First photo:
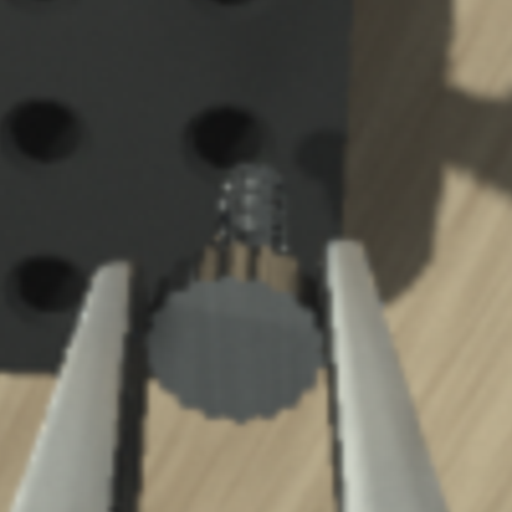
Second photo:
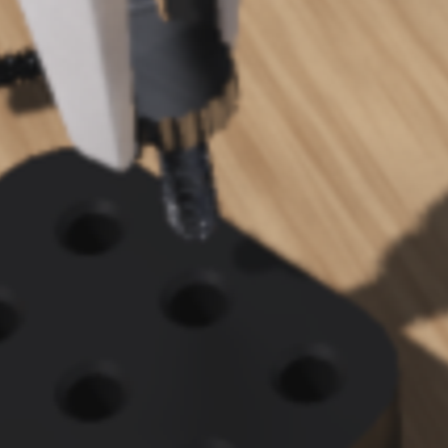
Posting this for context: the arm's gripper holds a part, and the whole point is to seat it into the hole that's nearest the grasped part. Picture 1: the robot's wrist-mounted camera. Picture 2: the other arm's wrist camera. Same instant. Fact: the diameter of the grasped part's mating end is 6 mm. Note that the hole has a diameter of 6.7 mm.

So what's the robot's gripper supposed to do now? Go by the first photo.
Tilt the part's rear end 2 degrees to the right, pivoting on its tip. Shift the part 3 mm to the left and 1 mm away from the viewer. Then slide it straight in.

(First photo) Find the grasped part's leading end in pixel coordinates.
(255, 190)

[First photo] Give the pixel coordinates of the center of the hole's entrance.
(228, 145)

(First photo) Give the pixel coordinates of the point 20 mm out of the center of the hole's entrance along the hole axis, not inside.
(220, 257)

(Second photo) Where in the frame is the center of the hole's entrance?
(197, 298)

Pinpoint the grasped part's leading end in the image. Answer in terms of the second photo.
(195, 219)

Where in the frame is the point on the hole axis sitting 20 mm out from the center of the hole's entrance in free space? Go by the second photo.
(179, 185)

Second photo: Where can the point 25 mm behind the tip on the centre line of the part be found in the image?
(167, 69)

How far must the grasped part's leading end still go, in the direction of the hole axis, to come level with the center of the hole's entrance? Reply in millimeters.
11 mm

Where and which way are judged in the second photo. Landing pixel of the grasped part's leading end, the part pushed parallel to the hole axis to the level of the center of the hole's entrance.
(204, 278)

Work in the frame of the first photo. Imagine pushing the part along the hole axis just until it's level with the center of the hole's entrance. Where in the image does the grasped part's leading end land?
(257, 133)
